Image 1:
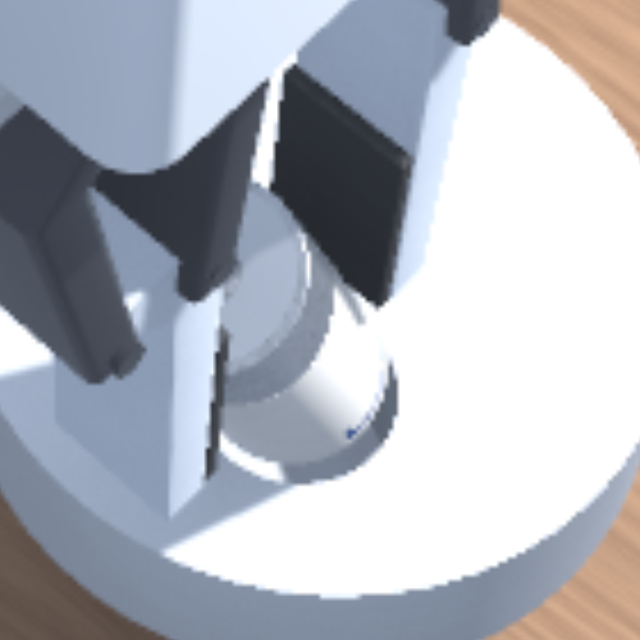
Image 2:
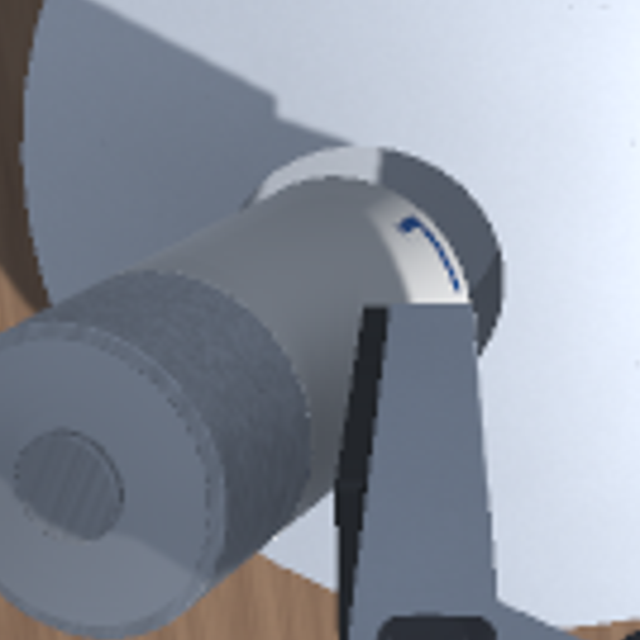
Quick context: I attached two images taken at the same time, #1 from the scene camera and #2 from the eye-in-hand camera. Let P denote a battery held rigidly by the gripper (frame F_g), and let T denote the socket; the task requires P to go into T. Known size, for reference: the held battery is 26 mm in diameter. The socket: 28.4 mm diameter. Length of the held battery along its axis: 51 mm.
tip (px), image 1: [292, 368]
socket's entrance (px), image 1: [294, 387]
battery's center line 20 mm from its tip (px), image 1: [259, 331]
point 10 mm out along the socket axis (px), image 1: [298, 352]
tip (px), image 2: [348, 304]
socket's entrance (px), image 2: [362, 281]
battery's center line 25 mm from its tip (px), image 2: [226, 384]
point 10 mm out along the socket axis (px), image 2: [356, 316]
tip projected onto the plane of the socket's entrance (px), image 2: [352, 281]
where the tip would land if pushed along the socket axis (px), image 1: [289, 392]
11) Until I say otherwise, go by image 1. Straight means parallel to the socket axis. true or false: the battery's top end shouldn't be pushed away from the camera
false
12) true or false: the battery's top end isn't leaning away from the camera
true
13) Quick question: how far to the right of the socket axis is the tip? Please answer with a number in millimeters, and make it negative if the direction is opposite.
-0.6
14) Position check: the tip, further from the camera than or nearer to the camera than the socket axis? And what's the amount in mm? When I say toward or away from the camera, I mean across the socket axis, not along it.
0.8 mm nearer
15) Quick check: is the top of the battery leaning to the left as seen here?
Yes.
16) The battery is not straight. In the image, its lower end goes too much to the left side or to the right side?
right
